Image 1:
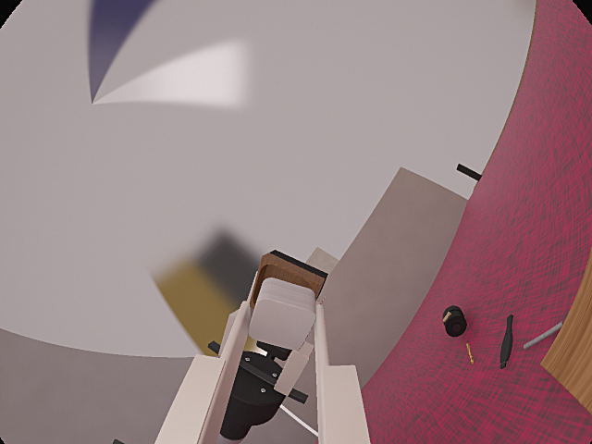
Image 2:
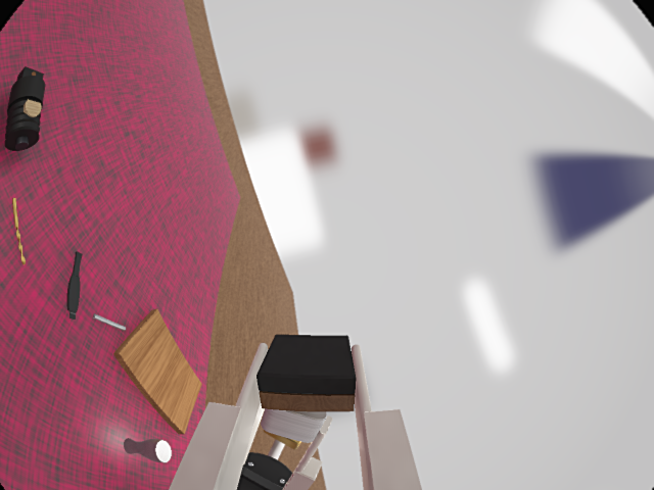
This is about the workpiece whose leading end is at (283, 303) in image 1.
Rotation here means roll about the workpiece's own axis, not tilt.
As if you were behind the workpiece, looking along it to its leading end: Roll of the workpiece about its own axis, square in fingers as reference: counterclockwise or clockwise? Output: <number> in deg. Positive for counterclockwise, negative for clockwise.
-17

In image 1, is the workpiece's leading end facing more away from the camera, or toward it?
away

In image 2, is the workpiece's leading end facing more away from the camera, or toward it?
toward
